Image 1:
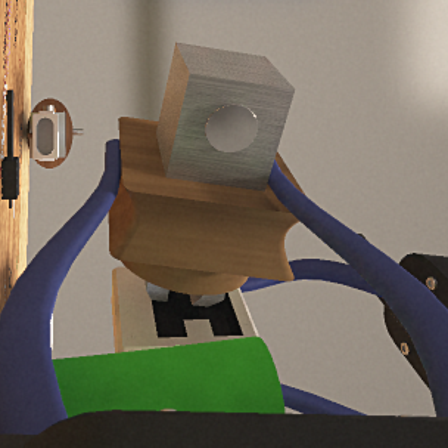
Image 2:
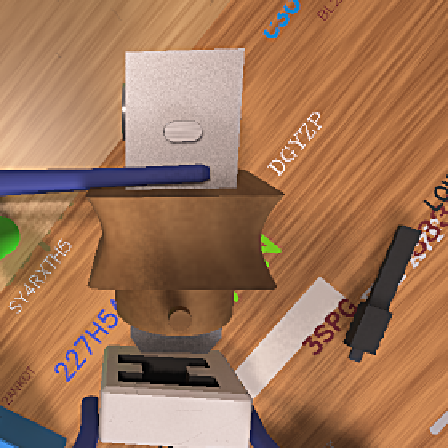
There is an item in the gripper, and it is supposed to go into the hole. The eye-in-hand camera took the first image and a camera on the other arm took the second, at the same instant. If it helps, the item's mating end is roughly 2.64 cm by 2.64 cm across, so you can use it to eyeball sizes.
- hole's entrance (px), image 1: (192, 304)
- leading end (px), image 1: (175, 282)
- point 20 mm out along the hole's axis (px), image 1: (195, 256)
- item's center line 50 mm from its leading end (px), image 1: (206, 160)
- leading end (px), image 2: (172, 339)
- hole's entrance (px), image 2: (164, 369)
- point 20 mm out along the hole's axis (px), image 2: (169, 306)
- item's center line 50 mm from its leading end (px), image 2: (176, 181)
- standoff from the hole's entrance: 8.0 mm
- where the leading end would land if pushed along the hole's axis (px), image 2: (170, 364)
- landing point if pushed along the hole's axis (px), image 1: (174, 300)
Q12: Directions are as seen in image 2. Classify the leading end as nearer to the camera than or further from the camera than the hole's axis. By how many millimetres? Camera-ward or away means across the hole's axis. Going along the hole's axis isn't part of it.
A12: further, 6.2 mm
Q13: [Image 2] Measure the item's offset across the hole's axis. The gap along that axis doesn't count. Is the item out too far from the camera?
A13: Yes
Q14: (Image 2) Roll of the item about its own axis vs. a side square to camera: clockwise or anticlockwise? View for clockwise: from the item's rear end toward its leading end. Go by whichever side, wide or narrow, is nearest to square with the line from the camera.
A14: anticlockwise
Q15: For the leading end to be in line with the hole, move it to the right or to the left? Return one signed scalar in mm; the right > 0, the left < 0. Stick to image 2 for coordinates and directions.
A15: -1.6
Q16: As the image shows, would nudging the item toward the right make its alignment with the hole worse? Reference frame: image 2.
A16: Yes
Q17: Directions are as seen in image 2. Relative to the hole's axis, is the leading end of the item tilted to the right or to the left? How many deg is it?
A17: right, 2 degrees
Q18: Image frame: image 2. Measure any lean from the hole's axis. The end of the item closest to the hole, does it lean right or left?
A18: It leans right.
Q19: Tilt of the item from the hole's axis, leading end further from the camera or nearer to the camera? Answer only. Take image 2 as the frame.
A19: further
